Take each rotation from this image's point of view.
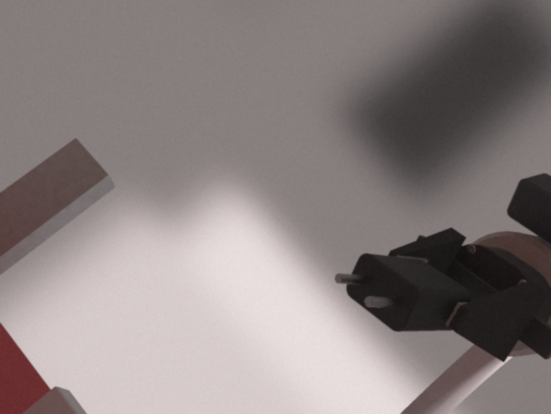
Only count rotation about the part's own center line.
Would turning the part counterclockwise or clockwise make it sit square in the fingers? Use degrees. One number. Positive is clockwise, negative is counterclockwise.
4.2
